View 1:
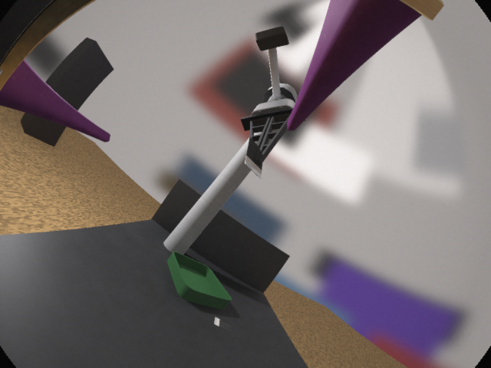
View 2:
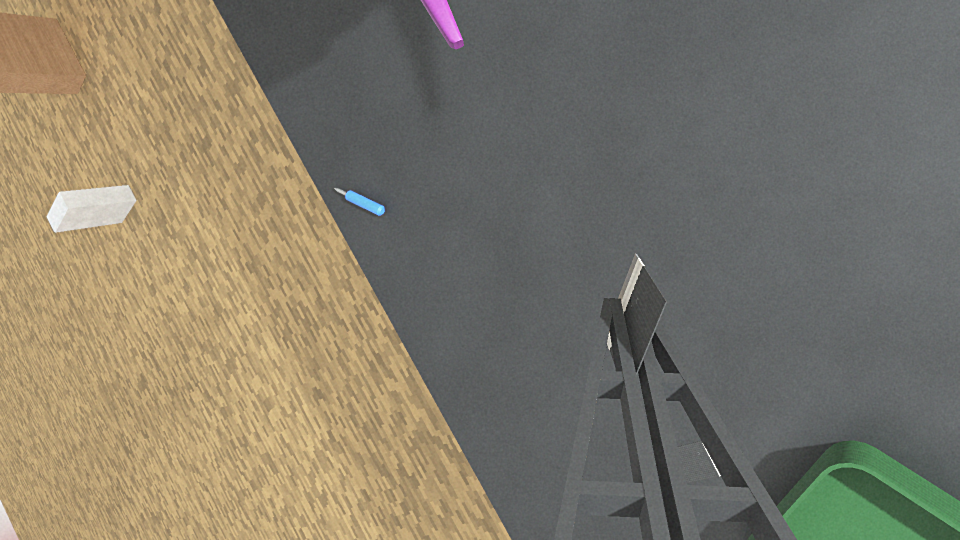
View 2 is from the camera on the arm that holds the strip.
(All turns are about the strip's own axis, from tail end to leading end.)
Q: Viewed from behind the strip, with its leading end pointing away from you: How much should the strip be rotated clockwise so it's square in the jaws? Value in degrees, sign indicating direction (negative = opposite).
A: -15

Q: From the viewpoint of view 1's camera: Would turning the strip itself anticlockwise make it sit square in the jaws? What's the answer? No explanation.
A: no

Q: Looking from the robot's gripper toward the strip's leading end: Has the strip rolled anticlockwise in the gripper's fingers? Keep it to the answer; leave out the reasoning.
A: no
